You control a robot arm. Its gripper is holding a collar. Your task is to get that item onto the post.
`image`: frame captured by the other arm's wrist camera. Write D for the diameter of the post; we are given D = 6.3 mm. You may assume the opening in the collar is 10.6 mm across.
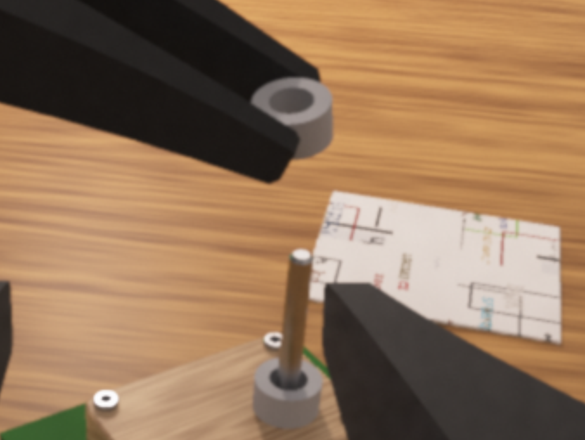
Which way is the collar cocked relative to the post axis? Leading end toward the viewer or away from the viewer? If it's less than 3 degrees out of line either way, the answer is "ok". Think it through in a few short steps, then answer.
Leading end at (294, 137)
10 mm back along its center line: (291, 101)
If it were straight, that would be at (297, 98)
The difference has a component of 3.0 px toward the viewer
At about 1.88 px/mm, that's 3.0 / 1.88 = 1.6 mm
Its tail end leans asin(1.6 / 10) = 9° that way, so its leading end points away from the viewer
Answer: Away
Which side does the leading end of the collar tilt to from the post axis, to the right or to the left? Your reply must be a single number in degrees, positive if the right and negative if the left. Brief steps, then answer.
Leading end at (294, 137)
10 mm back along its center line: (291, 101)
If it were straight, that would be at (297, 98)
The difference has a component of 5.9 px to the left
At about 4.33 px/mm, that's 5.9 / 4.33 = 1.4 mm
Its tail end leans asin(1.4 / 10) = 8° that way, so its leading end points to the right
Answer: +8
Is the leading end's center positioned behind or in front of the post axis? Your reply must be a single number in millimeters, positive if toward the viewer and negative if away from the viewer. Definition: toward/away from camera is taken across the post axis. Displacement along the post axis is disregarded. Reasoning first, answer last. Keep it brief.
Leading end at (294, 137), post at (301, 254)
Gap along the axis ≈ 31.8 mm
Pushed straight on, it lands at (283, 250)
Its miss has a component of 2.4 px away from the viewer
Scale that way ≈ 2.15 px/mm
Offset = 2.4 / 2.15 = 1.1 mm
Answer: -1.1
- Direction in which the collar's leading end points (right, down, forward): [0.09, 0.71, 0.70]
